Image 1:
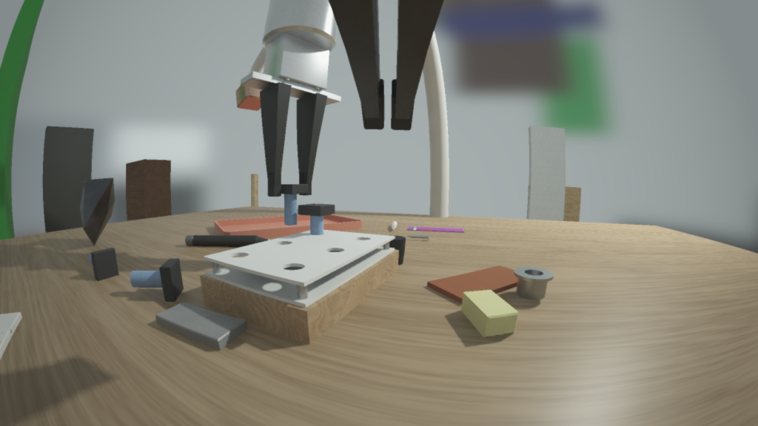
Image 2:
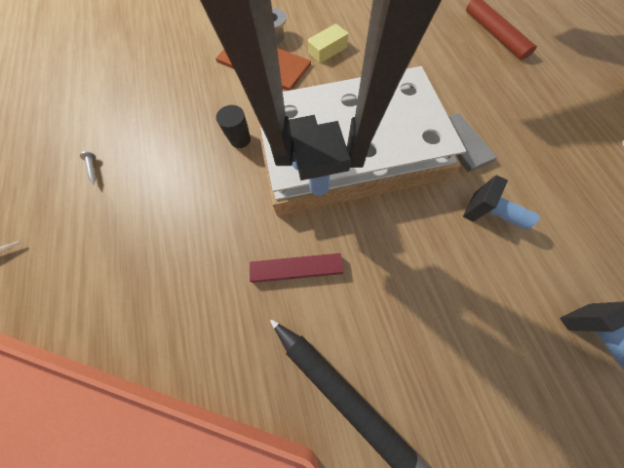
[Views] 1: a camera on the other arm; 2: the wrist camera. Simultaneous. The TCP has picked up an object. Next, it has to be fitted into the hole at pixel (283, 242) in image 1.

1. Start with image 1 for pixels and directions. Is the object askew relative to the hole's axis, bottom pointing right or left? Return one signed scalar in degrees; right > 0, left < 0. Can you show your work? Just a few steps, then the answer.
Bottom at [290, 224]
30 mm back along its center line: [290, 190]
If it were straight, that would be at [290, 190]
The difference has a component of 0.0 px left
At about 1.13 px/mm, that's 0.0 / 1.13 = 0.0 mm
Its top leans asin(0.0 / 30) = 0° that way
Answer: 0
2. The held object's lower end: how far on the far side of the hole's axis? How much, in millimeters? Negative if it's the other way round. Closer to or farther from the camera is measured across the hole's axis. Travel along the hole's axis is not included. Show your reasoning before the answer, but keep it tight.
Image 1: bottom at [290, 224], hole at [283, 242]
Image 2: bottom at [319, 186], hole at [367, 149]
Let g be the gap along the axis, d the offset away from image 1's camera, and s the offset to the right in image 1
s ≈ 6.0 mm
In image 1 it looks 15.9 mm out along the axis: 0.98 g + 0.2 d = 15.9
In image 2 it looks -25.3 mm out along the axis: 0.65 g - 0.71 d + 0.26 s = -25.3
Solving: g = 7.2 mm, d = 44.4 mm
Answer: 44.4
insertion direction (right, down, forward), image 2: [0.03, 0.32, 0.95]
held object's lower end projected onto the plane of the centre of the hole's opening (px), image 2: [319, 193]
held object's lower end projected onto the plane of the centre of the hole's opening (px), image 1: [291, 232]
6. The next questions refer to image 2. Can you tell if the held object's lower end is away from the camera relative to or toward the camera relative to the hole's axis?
toward
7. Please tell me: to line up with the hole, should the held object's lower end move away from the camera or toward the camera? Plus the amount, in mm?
36.9 mm away
